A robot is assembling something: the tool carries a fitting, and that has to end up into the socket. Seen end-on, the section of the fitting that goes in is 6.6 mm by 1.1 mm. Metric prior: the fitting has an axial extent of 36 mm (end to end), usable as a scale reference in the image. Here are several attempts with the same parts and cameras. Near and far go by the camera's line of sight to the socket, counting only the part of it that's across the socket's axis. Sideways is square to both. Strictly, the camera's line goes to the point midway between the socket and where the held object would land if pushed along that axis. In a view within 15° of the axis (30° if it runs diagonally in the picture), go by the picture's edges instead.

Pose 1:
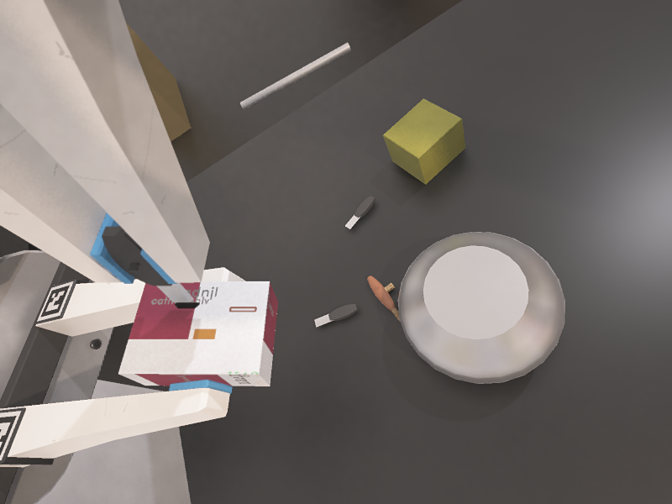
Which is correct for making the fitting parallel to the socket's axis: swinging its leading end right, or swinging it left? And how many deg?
0°

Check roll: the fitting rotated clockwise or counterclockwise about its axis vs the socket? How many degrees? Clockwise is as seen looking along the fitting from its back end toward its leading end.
0°

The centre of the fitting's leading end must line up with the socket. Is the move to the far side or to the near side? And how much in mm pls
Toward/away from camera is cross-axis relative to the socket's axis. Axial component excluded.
0.0 mm

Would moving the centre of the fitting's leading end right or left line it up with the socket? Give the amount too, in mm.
0.0 mm
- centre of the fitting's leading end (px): (182, 300)
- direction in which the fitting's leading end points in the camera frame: [0.02, 0.51, 0.86]
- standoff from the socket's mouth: 3.6 mm

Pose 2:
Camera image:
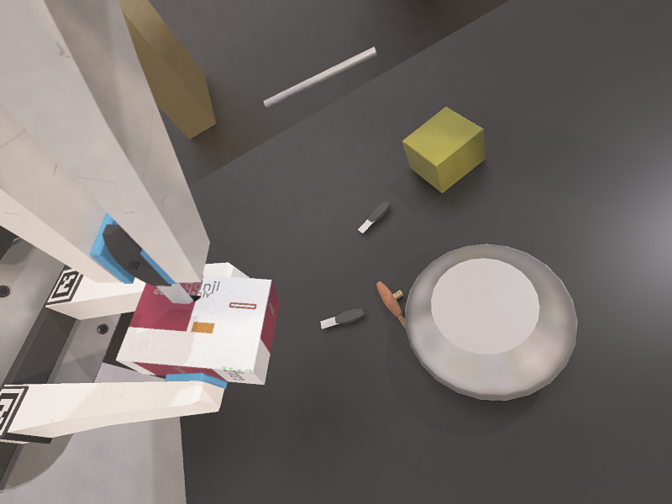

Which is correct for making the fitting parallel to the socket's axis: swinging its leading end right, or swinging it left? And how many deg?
0°

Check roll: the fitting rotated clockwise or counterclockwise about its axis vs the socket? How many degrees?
2° counterclockwise

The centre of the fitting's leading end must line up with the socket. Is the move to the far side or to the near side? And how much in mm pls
1.7 mm to the far side

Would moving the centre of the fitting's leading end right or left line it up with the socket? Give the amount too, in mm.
2.0 mm right
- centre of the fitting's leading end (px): (181, 301)
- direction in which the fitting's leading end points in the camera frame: [0.02, 0.53, 0.85]
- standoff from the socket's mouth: 3.1 mm
